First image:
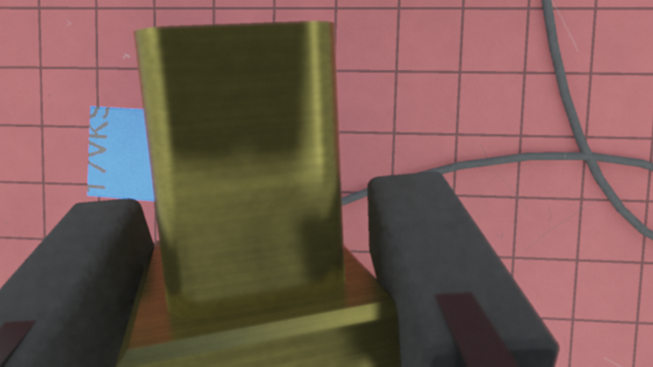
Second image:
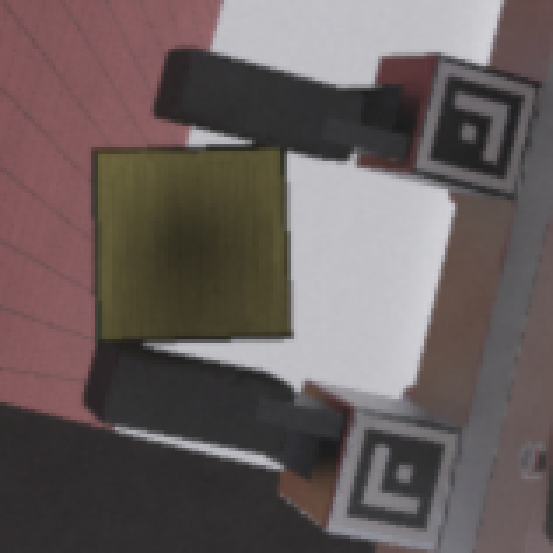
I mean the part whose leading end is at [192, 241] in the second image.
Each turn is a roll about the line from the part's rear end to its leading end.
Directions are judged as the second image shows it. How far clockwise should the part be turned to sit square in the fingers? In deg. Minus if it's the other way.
15

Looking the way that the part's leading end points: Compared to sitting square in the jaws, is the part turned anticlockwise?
No

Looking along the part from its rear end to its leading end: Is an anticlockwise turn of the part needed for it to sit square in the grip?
Yes

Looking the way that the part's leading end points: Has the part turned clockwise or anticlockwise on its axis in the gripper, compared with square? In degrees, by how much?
15 degrees clockwise
